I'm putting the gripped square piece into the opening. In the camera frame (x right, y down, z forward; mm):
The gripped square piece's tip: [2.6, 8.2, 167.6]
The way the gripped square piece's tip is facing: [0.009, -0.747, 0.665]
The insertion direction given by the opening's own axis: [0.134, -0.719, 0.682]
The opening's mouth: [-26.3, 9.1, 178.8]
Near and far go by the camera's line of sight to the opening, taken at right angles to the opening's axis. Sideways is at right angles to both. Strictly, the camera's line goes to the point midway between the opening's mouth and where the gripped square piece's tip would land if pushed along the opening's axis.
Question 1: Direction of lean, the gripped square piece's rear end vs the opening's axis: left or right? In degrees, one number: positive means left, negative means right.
-7
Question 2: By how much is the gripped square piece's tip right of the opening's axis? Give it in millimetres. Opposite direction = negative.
27
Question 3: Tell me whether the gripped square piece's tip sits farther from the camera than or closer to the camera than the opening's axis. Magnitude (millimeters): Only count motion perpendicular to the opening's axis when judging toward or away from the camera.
closer, 14 mm
